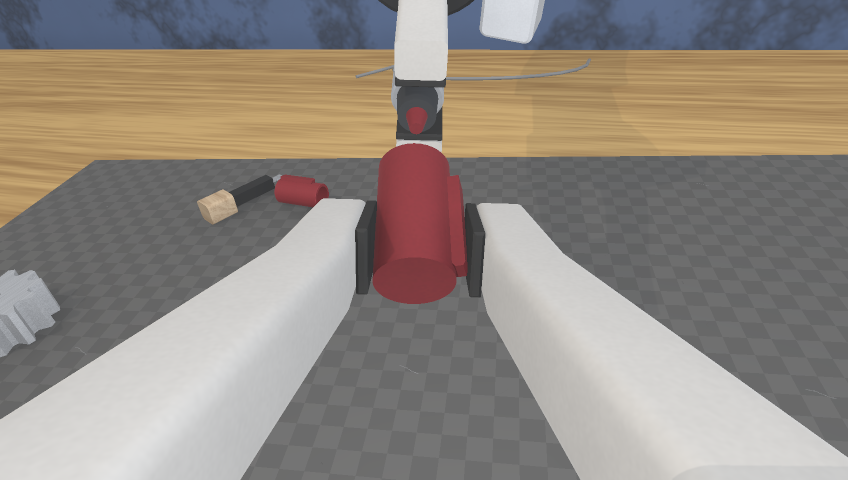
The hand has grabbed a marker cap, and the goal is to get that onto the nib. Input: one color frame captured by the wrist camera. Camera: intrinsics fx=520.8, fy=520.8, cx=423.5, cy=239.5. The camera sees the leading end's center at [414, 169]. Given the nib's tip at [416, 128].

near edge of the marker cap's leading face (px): [415, 142]
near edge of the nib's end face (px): [416, 123]
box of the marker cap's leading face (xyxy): [378, 142, 449, 193]
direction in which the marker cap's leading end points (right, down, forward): [-0.01, -0.79, 0.62]
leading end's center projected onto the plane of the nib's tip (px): [415, 127]
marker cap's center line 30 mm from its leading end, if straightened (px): [409, 274]
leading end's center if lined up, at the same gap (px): [414, 170]
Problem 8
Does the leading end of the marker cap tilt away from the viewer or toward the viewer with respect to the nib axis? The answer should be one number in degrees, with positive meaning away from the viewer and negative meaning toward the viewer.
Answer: -4
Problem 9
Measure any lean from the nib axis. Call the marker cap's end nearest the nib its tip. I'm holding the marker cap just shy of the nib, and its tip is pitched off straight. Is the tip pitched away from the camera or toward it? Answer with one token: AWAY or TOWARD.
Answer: TOWARD
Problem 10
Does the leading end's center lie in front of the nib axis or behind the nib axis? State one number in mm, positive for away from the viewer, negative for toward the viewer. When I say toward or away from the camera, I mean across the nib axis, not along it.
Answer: -0.3
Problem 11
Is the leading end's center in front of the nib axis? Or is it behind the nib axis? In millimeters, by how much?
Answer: in front, 0.3 mm
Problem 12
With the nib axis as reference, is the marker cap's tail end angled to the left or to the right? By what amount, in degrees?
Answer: right, 2 degrees
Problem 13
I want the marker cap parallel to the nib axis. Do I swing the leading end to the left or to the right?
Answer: right
